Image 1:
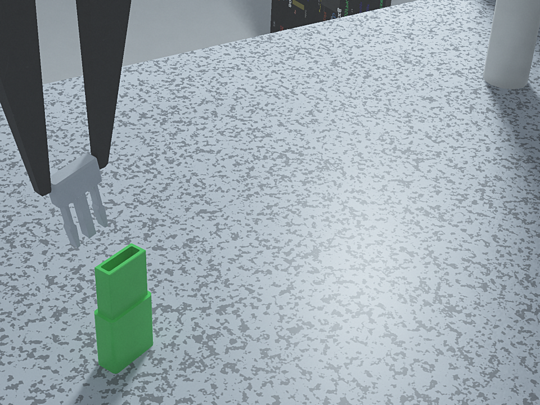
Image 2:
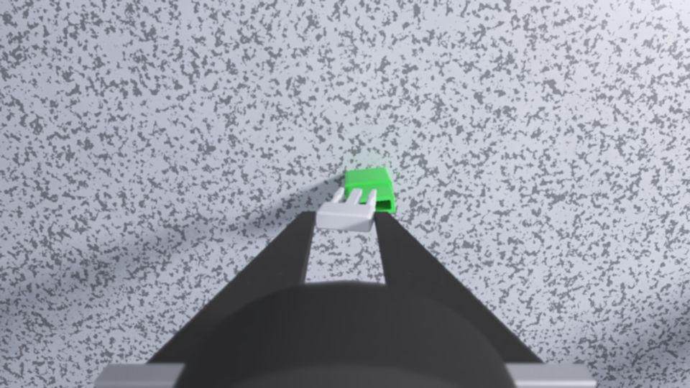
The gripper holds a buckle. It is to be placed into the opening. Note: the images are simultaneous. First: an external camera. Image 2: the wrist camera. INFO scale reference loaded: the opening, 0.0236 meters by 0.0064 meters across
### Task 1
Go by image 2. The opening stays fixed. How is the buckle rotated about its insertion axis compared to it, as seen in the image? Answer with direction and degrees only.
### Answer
clockwise 6.0 degrees

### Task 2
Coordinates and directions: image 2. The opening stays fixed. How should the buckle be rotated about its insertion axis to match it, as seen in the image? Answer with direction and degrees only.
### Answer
counterclockwise 6.0 degrees

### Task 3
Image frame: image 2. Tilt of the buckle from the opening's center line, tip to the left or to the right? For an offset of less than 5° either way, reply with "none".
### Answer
right

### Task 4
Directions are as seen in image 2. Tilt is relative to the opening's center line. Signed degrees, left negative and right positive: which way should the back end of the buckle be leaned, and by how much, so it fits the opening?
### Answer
+11.1°

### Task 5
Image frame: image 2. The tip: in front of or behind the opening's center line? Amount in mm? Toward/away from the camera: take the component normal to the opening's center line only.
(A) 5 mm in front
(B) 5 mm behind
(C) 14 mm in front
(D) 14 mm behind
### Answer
C
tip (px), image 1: x=89, y=234
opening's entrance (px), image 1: x=120, y=258
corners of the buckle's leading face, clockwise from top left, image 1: x=69, y=243, x=100, y=220, x=108, y=225, x=77, y=248
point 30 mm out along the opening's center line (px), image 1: x=117, y=210
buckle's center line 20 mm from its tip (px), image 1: x=81, y=205
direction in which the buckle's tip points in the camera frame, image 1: [0.07, 0.73, 0.68]
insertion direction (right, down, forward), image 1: [-0.04, 0.83, 0.55]
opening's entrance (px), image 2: x=372, y=206
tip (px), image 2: x=357, y=193
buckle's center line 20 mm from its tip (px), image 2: x=351, y=205
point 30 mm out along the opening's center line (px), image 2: x=375, y=224
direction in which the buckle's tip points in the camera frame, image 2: [0.19, -0.31, 0.93]
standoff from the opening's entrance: 14 mm
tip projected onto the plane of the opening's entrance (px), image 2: x=357, y=186
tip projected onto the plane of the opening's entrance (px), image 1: x=91, y=255

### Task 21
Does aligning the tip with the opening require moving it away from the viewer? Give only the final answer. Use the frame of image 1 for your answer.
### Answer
no

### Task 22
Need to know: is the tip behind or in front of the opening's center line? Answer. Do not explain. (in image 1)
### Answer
behind

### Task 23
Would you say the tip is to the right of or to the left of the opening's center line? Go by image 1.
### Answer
left

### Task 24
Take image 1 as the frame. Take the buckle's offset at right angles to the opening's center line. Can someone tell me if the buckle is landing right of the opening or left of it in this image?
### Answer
It's landing left of it.
